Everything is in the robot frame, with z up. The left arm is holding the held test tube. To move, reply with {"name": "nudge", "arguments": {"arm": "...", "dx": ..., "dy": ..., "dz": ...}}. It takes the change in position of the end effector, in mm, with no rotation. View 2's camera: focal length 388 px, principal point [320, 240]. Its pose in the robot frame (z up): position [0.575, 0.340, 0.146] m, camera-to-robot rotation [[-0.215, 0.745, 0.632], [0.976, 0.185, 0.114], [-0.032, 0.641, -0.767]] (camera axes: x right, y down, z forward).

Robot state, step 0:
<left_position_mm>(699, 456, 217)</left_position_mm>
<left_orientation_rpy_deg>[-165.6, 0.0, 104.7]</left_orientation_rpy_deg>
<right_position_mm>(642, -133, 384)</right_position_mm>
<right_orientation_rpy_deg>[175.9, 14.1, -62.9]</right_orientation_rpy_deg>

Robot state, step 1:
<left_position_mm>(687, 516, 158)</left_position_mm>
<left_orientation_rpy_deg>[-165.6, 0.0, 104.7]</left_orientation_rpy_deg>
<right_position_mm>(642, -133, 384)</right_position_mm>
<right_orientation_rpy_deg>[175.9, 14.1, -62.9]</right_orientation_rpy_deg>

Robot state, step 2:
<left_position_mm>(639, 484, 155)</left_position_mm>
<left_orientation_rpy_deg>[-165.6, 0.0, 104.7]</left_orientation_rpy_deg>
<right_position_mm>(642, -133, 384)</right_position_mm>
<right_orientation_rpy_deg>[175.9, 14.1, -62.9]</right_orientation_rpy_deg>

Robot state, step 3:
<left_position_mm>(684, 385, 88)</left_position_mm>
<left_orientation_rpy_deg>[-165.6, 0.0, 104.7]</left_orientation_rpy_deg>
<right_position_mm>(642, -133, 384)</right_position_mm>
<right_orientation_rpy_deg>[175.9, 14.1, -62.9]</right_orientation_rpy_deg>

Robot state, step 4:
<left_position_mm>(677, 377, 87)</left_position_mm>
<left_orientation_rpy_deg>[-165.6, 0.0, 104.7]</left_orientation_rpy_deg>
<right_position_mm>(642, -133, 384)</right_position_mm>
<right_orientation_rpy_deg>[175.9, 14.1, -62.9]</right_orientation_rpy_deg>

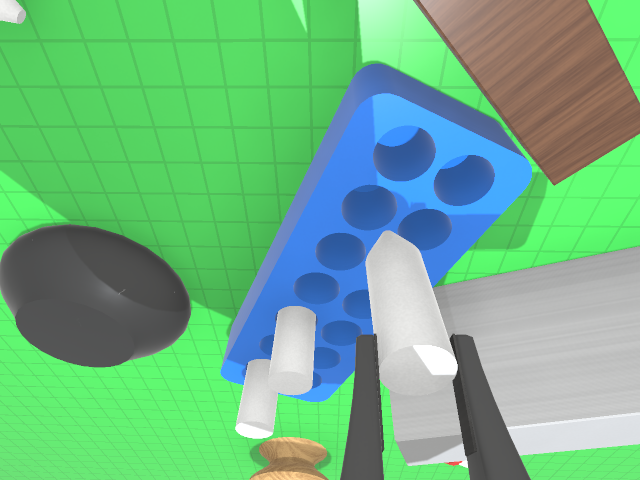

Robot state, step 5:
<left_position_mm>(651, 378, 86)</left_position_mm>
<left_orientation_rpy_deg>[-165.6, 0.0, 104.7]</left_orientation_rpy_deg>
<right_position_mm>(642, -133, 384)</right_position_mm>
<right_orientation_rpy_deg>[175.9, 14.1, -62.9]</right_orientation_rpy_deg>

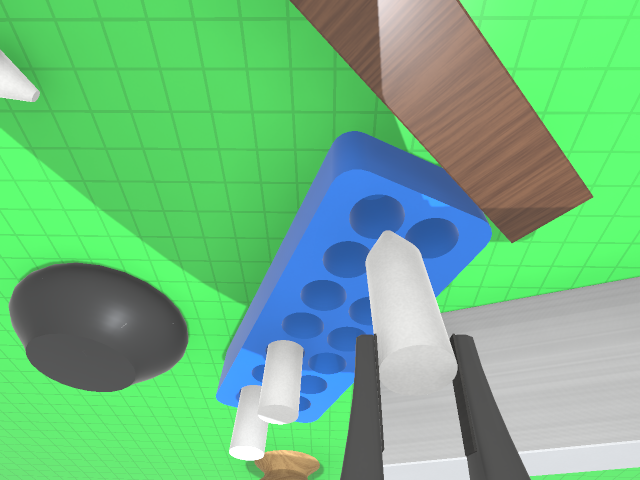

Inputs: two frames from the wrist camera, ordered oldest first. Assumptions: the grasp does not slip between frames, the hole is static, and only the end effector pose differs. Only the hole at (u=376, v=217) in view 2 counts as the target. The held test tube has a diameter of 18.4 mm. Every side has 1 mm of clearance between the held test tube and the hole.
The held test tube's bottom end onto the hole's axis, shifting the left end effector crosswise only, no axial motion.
{"name": "nudge", "arguments": {"arm": "left", "dx": -3, "dy": -5, "dz": 0}}
